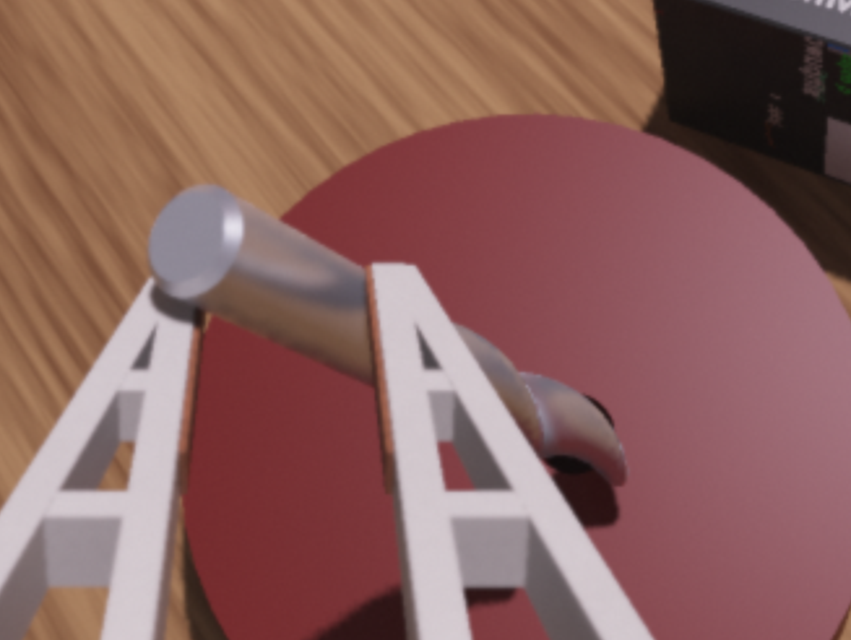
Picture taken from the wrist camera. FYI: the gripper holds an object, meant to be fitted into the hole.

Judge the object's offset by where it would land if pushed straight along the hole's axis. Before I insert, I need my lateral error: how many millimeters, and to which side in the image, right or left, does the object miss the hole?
5.4 mm, right
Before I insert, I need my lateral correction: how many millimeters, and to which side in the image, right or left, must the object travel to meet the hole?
5.4 mm, left
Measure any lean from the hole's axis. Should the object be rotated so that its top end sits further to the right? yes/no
yes
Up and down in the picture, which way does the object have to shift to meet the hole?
Up
